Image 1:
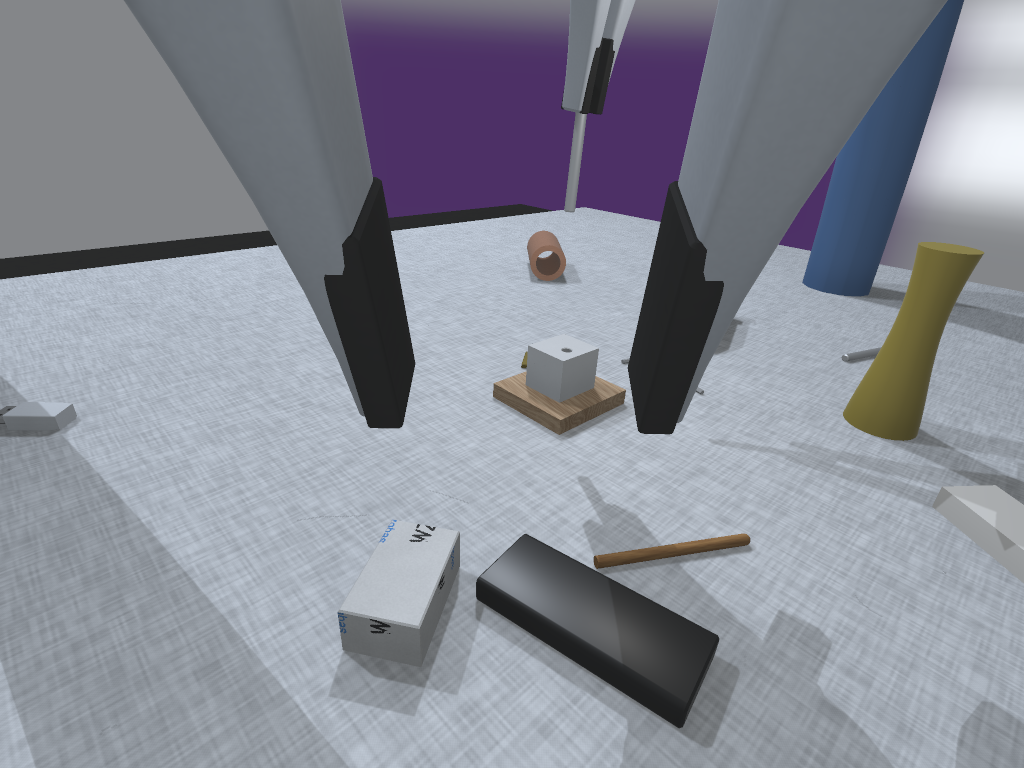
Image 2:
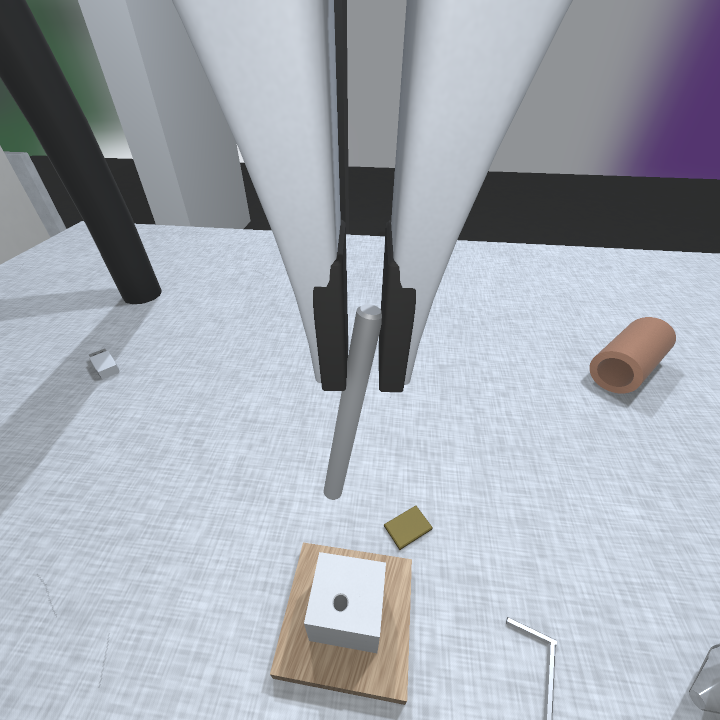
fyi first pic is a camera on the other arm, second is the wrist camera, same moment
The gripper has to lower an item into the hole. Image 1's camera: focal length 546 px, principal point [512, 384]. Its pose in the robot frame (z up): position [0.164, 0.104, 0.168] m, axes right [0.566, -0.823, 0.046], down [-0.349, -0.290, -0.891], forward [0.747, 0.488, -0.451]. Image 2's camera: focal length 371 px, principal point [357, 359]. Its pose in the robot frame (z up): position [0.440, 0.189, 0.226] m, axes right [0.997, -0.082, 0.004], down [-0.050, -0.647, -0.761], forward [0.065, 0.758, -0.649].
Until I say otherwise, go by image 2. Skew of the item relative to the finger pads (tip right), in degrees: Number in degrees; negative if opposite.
-8.9

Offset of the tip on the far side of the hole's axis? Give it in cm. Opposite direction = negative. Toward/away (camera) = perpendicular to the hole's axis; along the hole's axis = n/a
0.7

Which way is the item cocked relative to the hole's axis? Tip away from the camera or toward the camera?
Toward

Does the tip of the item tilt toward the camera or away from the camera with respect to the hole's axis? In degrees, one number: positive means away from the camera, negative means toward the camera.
-2.6

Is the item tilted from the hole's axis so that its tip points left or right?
Left

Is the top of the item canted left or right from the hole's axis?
Right
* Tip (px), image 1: [569, 212]
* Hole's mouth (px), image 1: [567, 350]
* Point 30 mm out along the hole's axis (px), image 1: [571, 302]
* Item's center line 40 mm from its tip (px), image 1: [578, 132]
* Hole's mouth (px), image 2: [340, 602]
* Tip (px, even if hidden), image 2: [332, 492]
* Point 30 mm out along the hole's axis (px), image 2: [338, 576]
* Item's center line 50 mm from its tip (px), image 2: [358, 370]
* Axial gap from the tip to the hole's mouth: 8.0 cm
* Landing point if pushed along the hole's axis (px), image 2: [339, 585]
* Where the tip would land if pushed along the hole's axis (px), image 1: [557, 347]

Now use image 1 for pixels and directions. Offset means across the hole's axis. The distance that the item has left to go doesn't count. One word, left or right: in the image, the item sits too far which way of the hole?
left

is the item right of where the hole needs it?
no
